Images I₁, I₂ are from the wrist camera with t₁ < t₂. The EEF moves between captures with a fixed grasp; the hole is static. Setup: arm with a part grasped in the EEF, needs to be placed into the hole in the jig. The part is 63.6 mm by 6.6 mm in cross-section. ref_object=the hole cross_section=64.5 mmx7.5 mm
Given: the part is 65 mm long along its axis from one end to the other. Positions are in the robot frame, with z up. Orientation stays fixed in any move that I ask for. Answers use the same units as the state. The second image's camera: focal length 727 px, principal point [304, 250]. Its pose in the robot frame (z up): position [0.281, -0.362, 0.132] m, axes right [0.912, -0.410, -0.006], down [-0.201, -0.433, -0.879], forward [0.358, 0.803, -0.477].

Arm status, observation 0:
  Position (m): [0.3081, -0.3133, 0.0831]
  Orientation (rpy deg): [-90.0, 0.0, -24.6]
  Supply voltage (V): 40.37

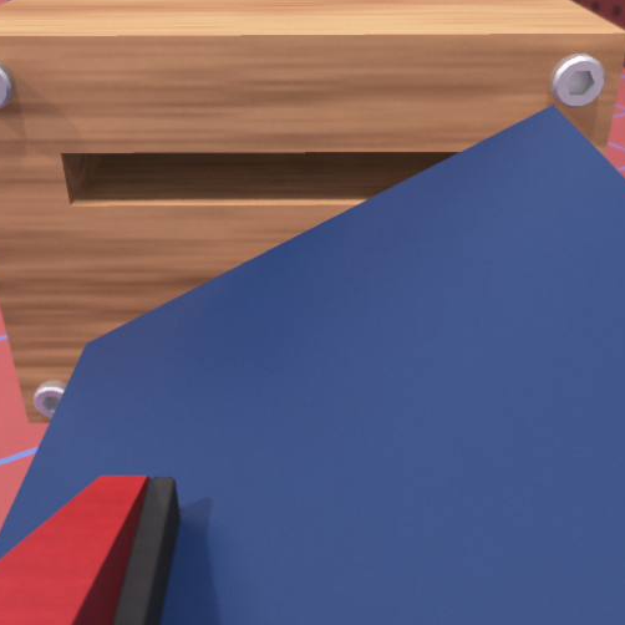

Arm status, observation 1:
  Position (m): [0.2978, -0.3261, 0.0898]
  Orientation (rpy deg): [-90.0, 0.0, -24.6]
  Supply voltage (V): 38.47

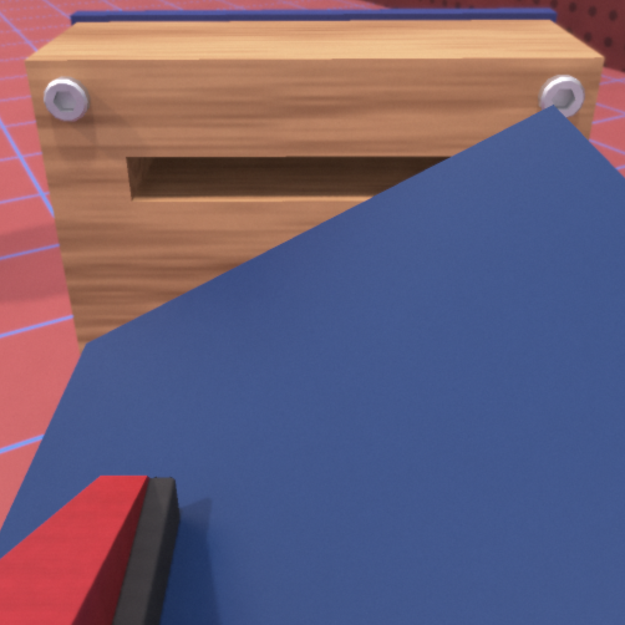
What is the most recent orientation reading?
[-90.0, 0.0, -24.6]

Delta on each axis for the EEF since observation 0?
[-0.0103, -0.0128, 0.0067]
